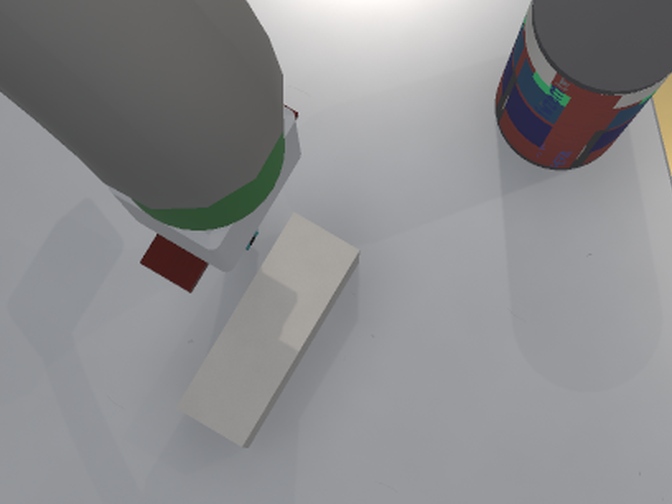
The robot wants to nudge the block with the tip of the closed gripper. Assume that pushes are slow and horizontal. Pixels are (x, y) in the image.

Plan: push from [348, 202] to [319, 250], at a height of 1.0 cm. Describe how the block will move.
It slides along with almost no turn.
